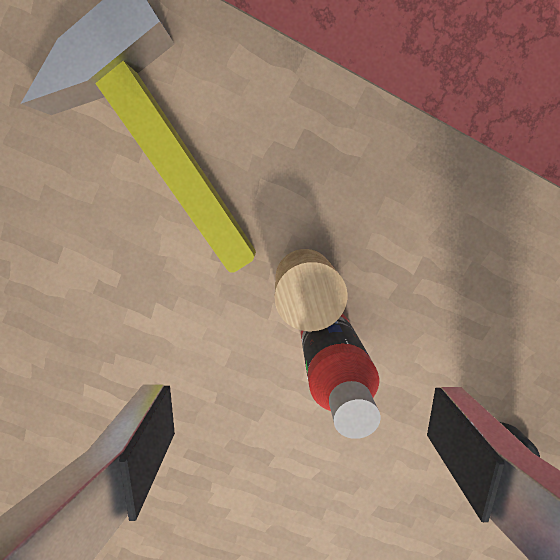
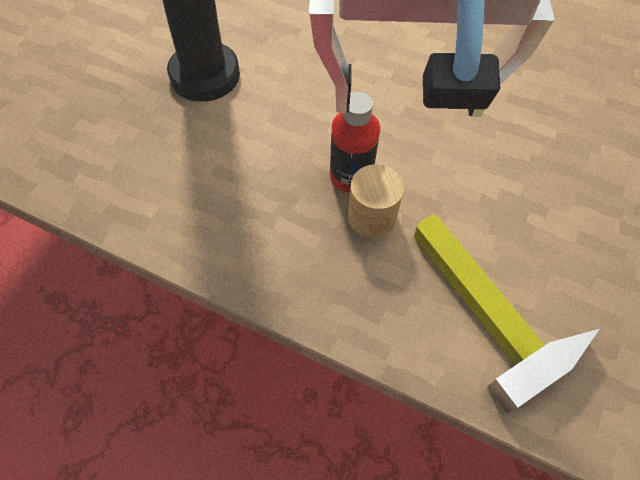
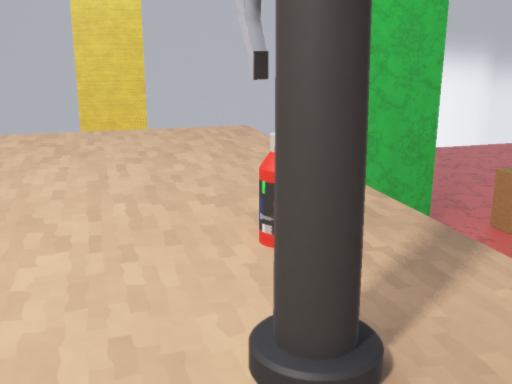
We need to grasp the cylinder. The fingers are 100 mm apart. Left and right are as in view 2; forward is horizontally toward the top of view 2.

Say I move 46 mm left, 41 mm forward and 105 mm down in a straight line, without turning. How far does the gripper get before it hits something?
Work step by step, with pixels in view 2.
Path of the gripper's tip: [408, 104] to [346, 144]
Height above the table: 169 mm to 64 mm
Nothing is in the way.
Answer: All the way
